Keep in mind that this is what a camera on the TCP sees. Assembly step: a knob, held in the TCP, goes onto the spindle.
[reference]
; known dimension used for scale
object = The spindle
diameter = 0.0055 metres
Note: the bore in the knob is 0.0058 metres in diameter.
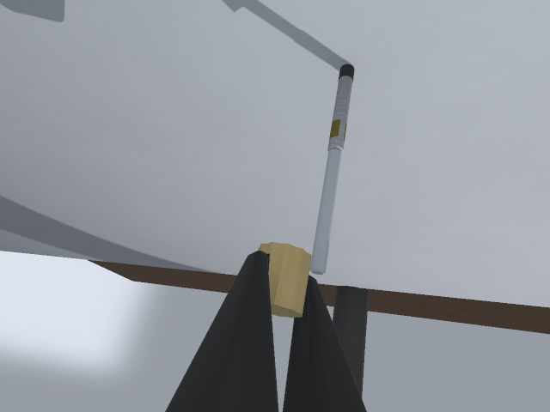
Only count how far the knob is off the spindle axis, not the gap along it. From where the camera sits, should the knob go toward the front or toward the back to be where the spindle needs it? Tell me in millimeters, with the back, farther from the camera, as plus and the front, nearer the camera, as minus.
+14 mm
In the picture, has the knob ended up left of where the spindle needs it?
Yes
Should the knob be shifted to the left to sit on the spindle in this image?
No
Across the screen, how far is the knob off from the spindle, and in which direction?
11 mm to the left
